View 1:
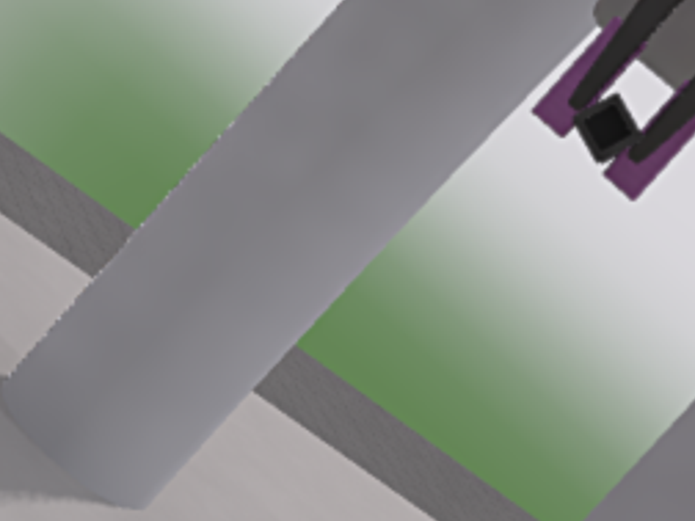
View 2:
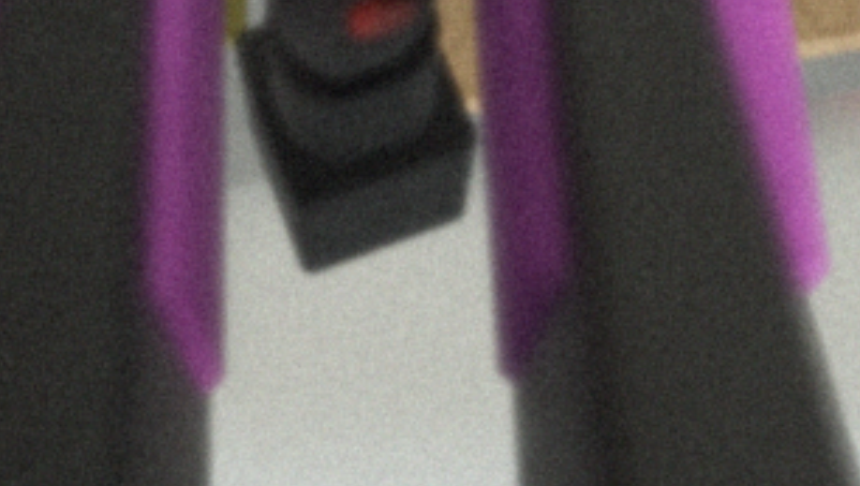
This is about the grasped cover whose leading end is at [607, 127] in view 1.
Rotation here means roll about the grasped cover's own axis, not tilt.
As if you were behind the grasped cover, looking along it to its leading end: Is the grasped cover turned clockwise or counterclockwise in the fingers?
Counterclockwise

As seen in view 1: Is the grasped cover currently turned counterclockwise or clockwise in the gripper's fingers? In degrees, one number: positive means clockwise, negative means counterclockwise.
19

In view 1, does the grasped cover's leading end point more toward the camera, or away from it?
Toward
